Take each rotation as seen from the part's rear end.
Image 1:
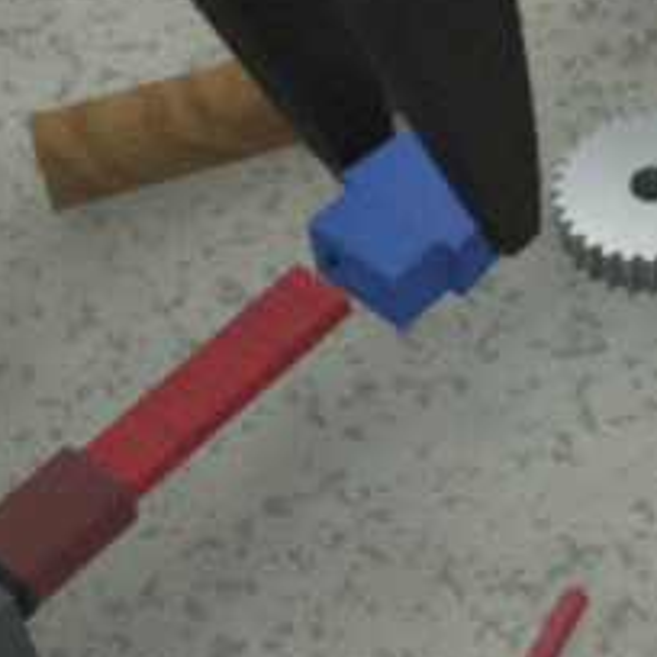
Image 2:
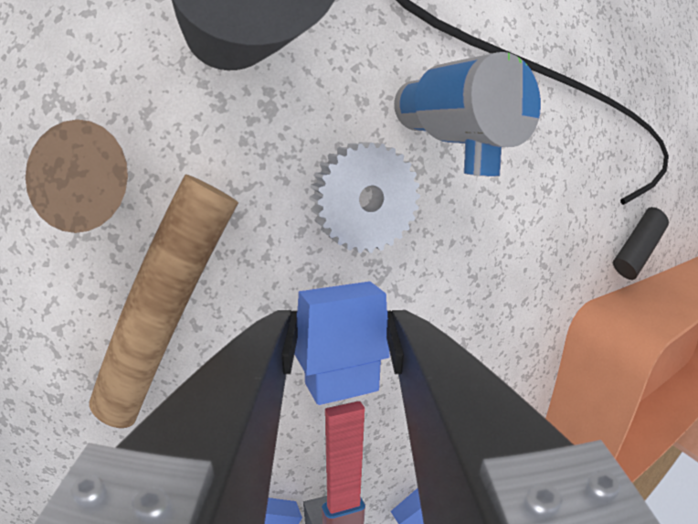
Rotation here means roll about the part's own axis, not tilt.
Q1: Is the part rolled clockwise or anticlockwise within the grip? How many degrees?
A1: anticlockwise, 21°
